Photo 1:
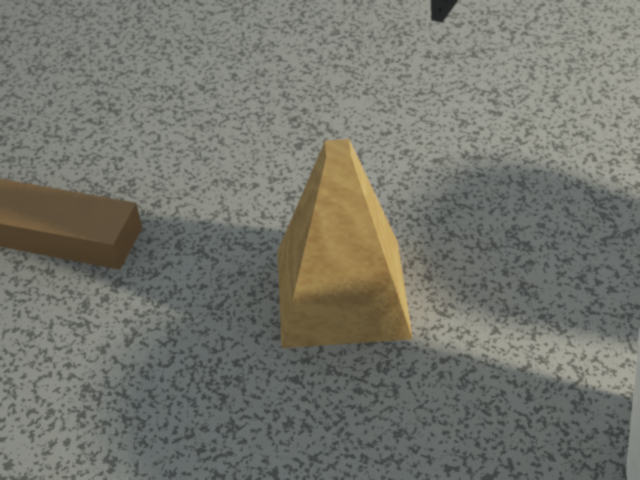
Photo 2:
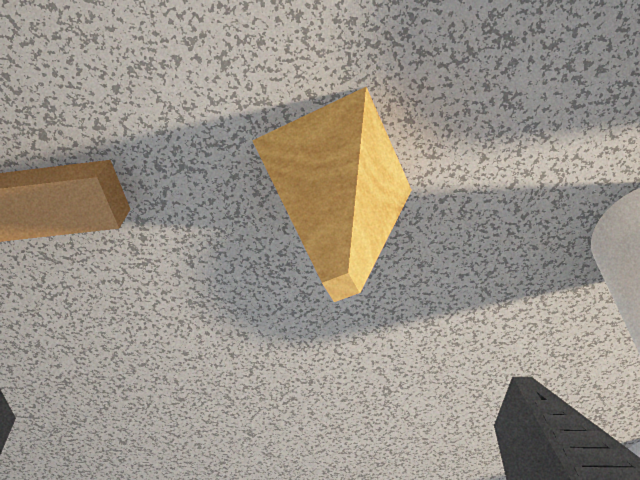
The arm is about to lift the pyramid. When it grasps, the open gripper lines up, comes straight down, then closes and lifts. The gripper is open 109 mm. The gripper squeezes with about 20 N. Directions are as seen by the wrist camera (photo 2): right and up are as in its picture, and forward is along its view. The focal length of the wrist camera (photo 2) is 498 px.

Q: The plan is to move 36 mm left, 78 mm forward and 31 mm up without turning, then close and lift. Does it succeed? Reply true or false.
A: false

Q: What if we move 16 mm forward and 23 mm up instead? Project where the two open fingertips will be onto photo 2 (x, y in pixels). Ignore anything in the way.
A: [43, 281] and [479, 289]
